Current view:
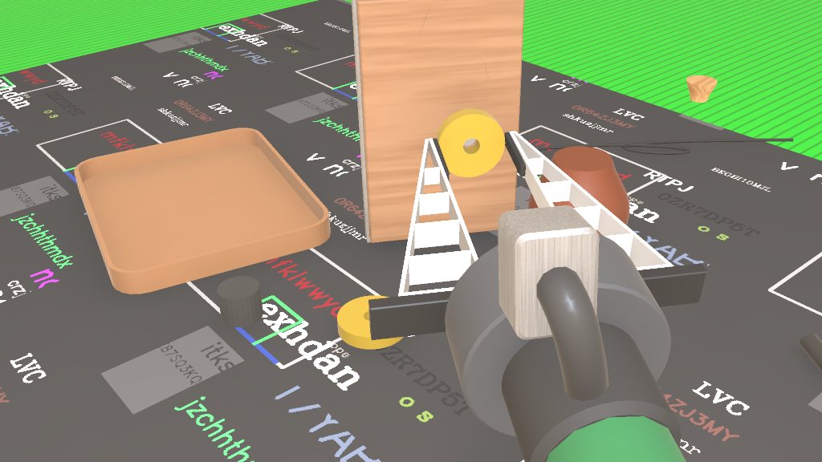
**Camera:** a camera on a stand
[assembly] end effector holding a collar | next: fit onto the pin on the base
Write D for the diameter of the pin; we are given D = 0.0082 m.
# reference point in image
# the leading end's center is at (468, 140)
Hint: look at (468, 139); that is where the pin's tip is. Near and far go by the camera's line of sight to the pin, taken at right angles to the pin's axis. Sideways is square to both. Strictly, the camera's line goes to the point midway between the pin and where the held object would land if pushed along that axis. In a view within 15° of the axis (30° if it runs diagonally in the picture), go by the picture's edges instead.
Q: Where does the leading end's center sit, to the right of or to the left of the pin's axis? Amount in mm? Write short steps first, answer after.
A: Leading end at (468, 140), pin at (468, 139)
Gap along the axis ≈ 0.3 mm
Pushed straight on, it lands at (468, 140)
Its miss has a component of 0.0 px to the right
Scale that way ≈ 1.94 px/mm
Offset = 0.0 / 1.94 = 0.0 mm
So: 0.0 mm
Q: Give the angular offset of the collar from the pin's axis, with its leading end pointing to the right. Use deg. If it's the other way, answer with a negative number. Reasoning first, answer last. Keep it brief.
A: Leading end at (468, 140)
10 mm back along its center line: (472, 148)
If it were straight, that would be at (472, 148)
The difference has a component of 0.1 px to the right
At about 1.98 px/mm, that's 0.1 / 1.98 = 0.1 mm
Its back end leans asin(0.1 / 10) = 1° that way, so its leading end points to the left
So: -1
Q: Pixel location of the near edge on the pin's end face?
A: (465, 134)
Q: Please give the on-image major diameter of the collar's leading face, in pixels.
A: 68 px
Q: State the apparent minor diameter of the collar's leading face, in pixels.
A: 60 px
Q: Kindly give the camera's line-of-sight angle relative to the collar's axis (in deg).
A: 27°
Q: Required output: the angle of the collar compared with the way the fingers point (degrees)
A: 6°
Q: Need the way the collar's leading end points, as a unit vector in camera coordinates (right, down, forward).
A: [-0.16, -0.49, 0.86]
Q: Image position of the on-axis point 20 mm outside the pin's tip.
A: (476, 156)
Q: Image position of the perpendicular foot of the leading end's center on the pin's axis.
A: (468, 140)
